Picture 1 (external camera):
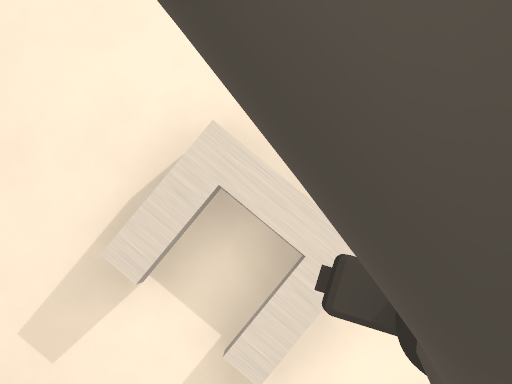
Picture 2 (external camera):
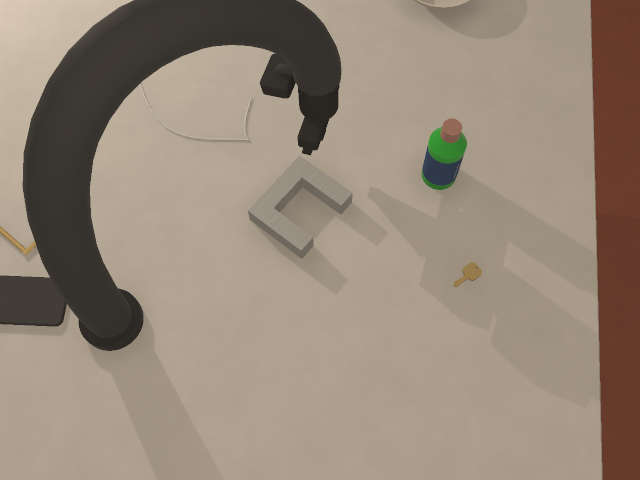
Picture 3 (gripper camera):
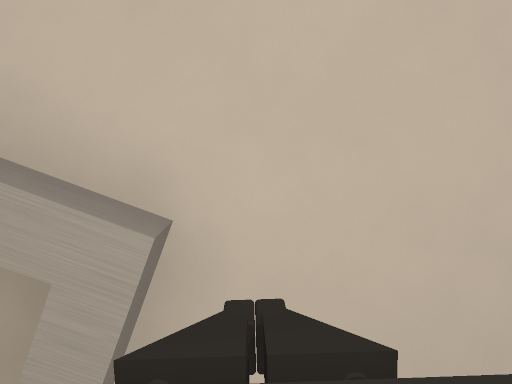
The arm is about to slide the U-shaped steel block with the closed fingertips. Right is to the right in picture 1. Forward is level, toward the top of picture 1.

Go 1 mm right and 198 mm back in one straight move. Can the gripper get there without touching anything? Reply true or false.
false
